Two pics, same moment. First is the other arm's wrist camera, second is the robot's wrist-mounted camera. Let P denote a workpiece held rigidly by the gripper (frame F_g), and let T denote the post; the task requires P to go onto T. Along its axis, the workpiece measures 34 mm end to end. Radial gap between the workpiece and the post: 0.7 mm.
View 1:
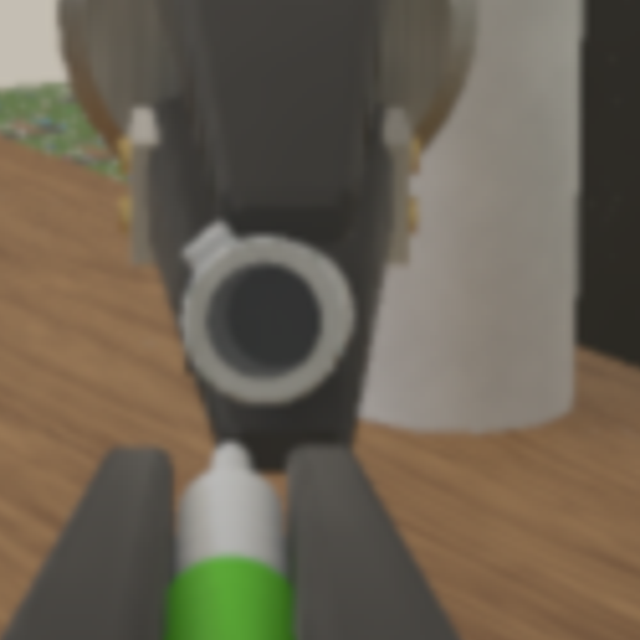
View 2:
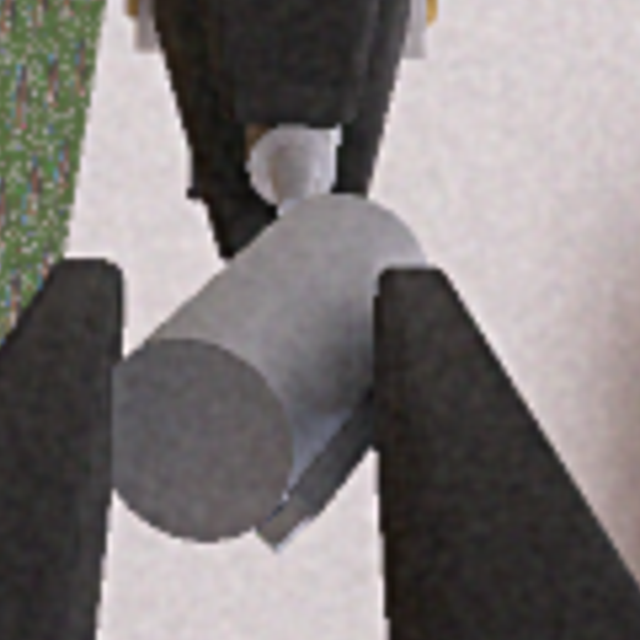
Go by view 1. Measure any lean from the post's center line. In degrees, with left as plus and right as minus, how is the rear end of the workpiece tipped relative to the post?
-3.1°
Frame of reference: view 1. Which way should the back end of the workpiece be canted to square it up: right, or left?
It should be canted left.
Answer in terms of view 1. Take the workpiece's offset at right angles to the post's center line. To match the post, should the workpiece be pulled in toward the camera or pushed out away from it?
Pushed out
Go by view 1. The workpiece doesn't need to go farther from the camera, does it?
Yes, it does.
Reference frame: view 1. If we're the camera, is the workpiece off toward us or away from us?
toward us
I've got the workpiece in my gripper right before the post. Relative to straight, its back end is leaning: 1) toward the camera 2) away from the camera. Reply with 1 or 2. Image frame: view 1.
2
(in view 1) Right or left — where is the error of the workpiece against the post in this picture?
Right
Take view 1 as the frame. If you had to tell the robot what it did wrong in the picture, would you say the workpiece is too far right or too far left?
I'd say it's too far right.
